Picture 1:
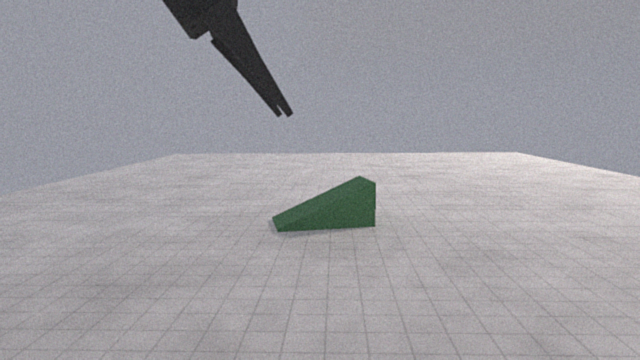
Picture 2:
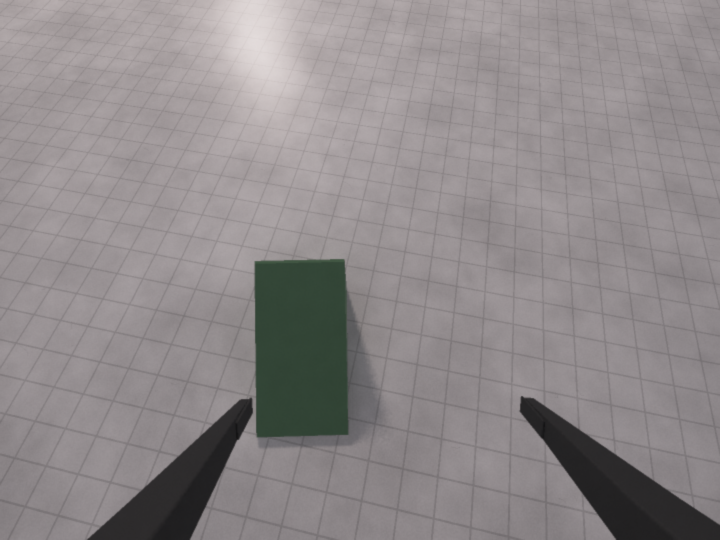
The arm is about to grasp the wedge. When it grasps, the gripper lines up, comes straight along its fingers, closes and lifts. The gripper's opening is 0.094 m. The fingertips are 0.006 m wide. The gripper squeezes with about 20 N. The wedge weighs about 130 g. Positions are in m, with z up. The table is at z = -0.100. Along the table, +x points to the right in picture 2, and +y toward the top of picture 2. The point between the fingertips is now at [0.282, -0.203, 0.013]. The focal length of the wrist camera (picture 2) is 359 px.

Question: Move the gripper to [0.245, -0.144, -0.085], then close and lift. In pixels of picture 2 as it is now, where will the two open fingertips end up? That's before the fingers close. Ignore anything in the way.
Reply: [246, 325] and [387, 325]

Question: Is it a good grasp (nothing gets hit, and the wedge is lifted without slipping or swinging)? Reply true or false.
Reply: true

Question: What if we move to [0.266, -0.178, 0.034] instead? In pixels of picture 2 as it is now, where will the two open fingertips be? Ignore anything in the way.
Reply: [195, 317] and [482, 316]

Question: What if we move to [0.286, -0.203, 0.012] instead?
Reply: [264, 405] and [529, 404]

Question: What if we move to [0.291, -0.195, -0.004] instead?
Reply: [287, 388] and [519, 387]
